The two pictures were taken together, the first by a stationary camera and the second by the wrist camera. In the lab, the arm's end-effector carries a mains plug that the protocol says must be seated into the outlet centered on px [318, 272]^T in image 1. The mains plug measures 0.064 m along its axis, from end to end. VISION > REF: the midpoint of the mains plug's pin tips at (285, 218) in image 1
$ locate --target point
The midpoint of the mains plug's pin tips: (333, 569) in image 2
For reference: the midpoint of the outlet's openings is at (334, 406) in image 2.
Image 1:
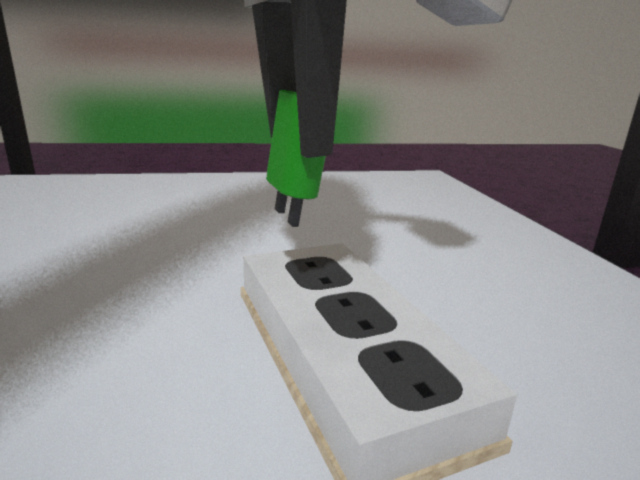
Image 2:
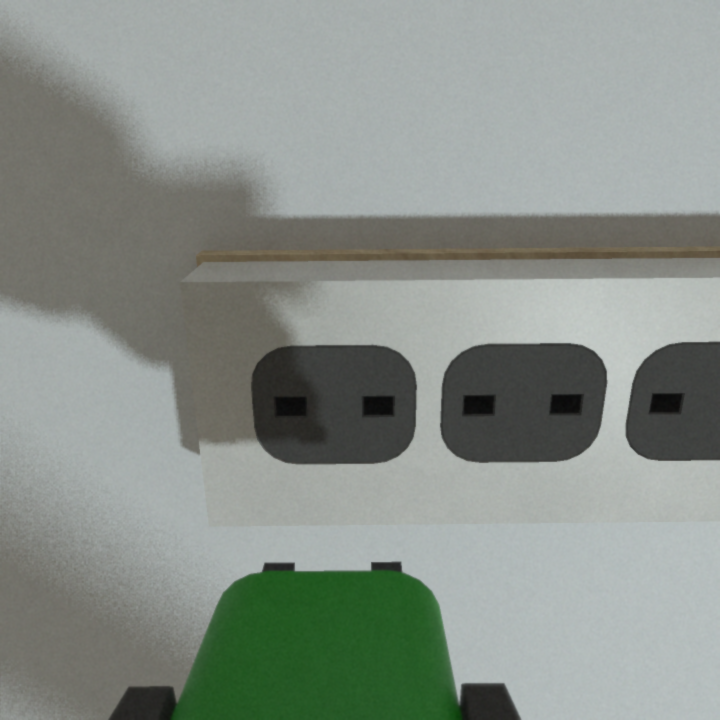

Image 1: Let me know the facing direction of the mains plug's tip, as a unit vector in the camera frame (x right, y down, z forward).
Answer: [-0.19, 0.93, 0.31]
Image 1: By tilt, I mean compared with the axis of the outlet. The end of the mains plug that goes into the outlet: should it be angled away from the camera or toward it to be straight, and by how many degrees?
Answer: Away from the camera, 4°
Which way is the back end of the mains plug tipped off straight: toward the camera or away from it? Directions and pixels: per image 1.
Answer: The back end is tipped away from the camera.
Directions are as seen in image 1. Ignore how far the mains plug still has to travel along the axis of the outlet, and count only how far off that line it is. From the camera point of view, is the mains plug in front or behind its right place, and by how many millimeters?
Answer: In front, 8 mm
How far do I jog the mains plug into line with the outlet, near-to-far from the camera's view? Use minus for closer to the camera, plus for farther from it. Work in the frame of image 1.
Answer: +8 mm
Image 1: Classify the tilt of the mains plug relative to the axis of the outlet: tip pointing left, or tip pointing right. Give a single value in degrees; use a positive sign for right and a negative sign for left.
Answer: -8
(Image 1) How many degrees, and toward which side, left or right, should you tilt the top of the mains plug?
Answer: 8 degrees, left
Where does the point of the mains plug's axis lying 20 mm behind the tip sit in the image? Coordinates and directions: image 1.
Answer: (292, 181)
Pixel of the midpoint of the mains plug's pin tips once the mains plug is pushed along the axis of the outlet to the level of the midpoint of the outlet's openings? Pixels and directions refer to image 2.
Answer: (339, 477)
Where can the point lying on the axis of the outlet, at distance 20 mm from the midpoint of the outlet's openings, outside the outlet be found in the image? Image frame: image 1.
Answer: (319, 240)
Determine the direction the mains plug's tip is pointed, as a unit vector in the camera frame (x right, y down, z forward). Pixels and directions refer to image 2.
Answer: [0.00, -0.20, 0.98]
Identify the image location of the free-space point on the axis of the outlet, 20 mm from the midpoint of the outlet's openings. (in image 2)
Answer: (330, 446)
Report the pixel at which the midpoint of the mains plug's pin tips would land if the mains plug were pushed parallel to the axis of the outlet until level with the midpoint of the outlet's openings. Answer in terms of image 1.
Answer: (285, 277)
